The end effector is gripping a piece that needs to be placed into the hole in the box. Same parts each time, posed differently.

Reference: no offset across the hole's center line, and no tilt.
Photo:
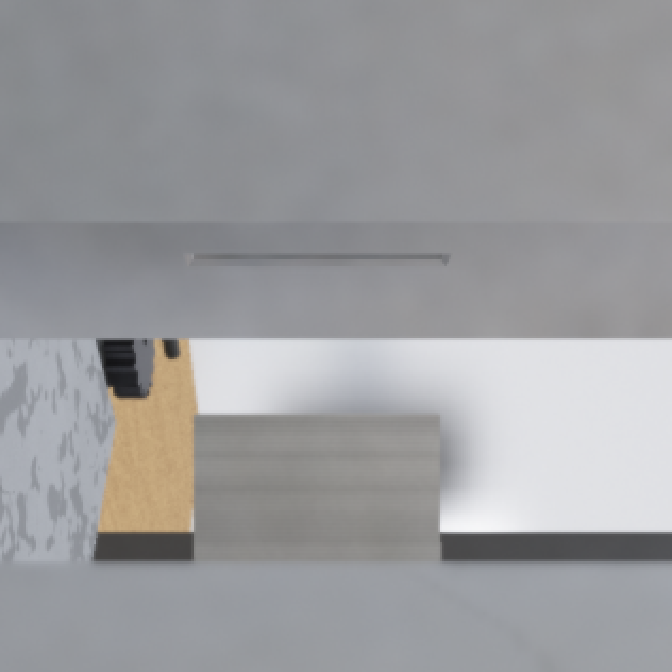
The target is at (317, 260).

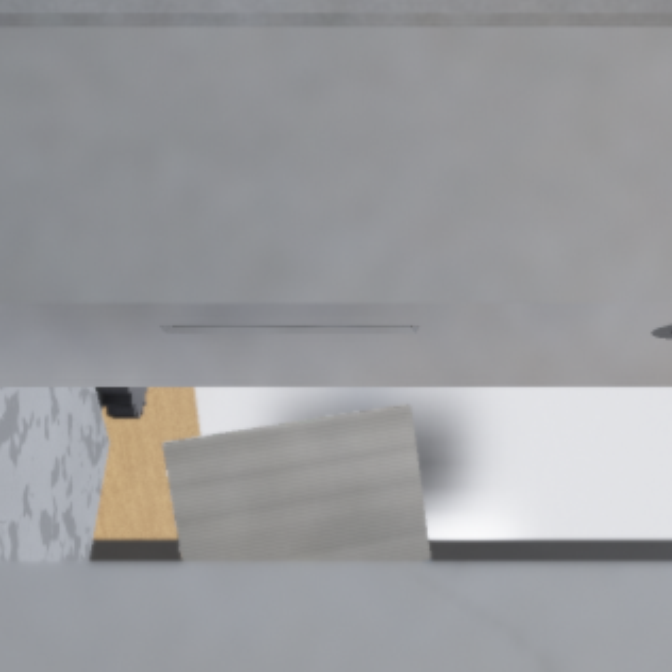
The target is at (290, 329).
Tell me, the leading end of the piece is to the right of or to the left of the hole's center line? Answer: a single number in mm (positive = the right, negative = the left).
-0.2

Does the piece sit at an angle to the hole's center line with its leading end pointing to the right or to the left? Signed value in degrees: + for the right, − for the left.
-9

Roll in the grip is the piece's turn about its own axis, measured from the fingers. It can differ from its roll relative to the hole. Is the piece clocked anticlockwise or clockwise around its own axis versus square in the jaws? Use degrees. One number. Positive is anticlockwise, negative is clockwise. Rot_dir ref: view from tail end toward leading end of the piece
-12
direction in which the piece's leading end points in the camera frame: [-0.14, -0.98, -0.14]

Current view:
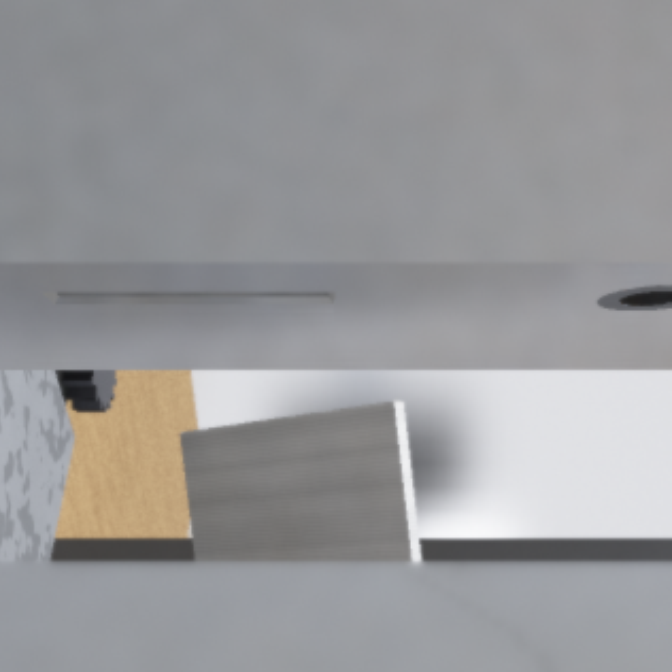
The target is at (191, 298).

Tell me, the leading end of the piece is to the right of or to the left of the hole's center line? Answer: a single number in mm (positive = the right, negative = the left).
+8.9

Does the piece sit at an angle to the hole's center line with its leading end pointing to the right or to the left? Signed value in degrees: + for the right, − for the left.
-7

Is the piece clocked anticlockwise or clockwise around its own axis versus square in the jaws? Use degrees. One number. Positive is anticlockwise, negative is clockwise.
+28
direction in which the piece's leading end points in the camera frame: [-0.12, -0.99, -0.03]

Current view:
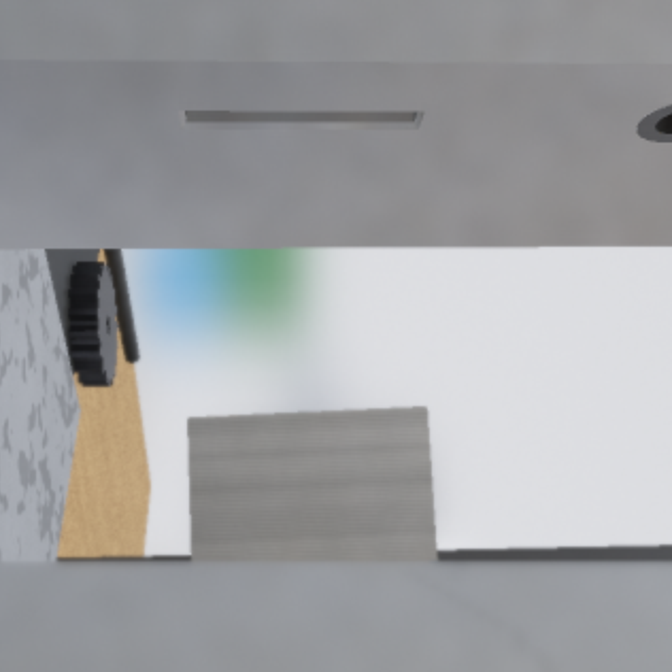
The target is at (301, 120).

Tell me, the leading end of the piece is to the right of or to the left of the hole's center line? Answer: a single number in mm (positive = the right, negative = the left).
0.0

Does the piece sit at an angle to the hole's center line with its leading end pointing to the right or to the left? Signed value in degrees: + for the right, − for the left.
-1

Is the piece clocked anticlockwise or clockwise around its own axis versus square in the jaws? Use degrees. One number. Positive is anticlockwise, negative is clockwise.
0
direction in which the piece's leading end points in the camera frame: [-0.05, -0.99, 0.14]

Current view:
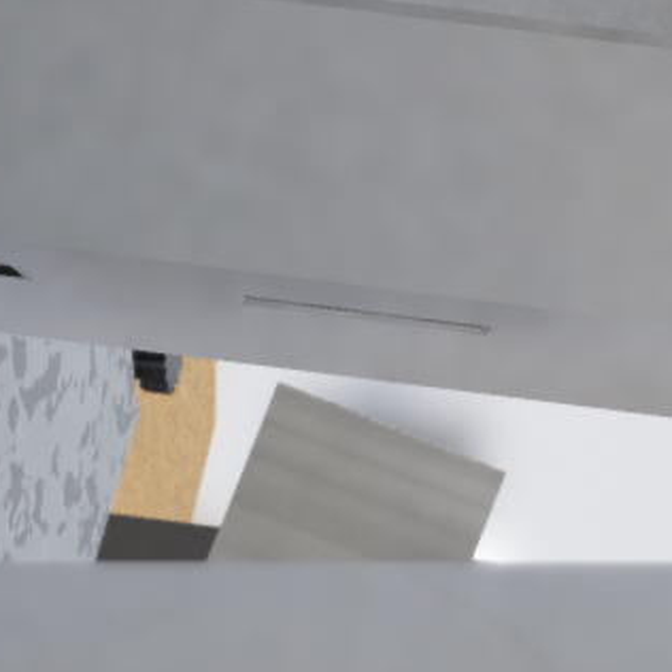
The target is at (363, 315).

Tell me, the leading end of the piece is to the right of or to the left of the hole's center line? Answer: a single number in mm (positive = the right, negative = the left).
+4.2

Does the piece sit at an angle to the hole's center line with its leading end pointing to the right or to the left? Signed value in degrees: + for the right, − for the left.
+14

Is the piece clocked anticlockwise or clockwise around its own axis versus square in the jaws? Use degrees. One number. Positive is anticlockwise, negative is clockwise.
-2
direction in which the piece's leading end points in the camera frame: [0.37, -0.93, 0.04]

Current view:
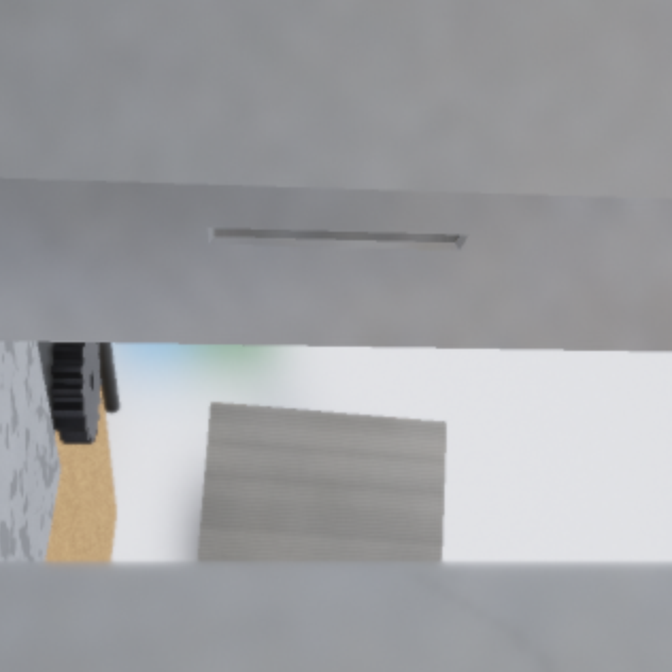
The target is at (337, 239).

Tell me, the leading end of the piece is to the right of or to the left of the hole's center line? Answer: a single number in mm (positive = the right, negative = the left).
-1.1

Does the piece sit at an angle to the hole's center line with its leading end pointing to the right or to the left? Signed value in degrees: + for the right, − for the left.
+4

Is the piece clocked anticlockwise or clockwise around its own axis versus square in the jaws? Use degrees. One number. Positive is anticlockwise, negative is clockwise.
-6
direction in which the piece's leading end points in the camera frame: [0.06, -0.98, 0.19]

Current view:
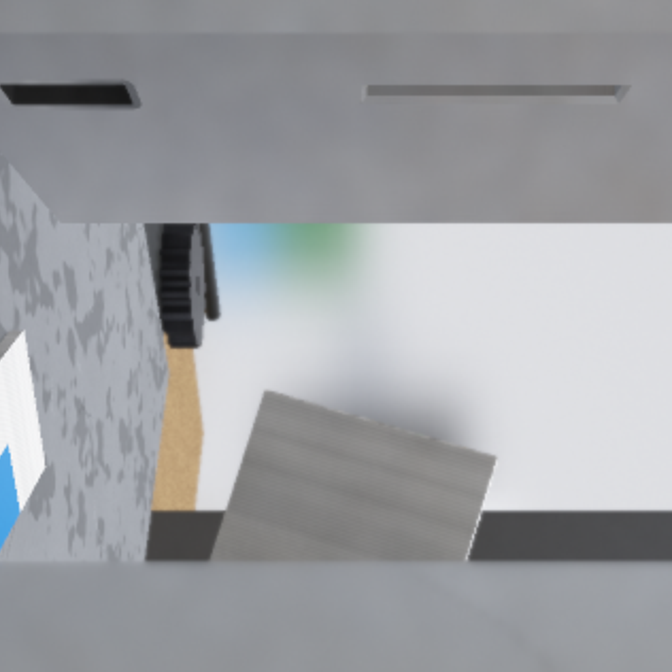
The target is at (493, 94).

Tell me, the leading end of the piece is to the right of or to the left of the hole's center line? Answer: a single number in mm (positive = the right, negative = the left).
-11.3

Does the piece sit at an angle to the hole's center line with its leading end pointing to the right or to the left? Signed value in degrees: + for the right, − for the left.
+18

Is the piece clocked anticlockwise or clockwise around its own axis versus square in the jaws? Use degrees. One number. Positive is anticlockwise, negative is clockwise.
+12
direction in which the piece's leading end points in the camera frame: [0.30, -0.95, 0.03]

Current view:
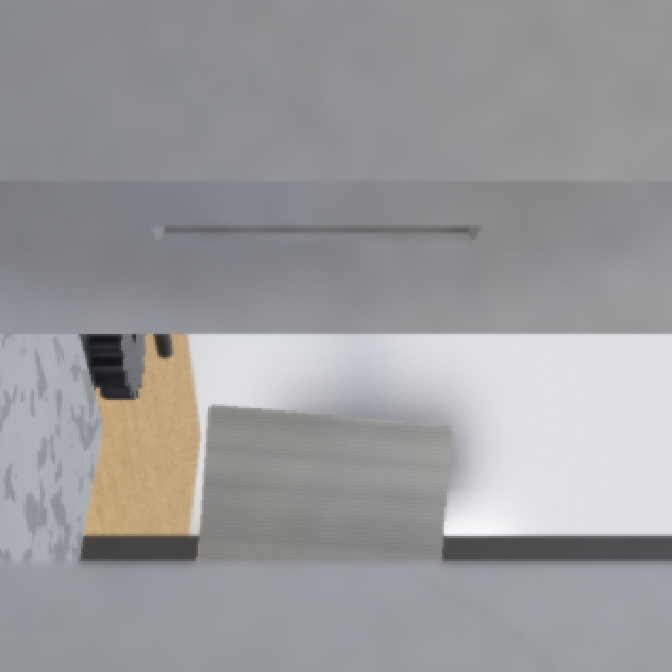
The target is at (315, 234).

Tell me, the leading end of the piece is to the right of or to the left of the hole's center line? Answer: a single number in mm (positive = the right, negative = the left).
+1.5

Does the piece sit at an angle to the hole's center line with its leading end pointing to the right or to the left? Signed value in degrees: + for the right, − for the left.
+4

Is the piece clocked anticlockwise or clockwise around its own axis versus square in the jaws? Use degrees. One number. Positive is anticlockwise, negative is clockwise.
-12
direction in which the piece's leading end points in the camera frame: [0.08, -1.00, -0.01]
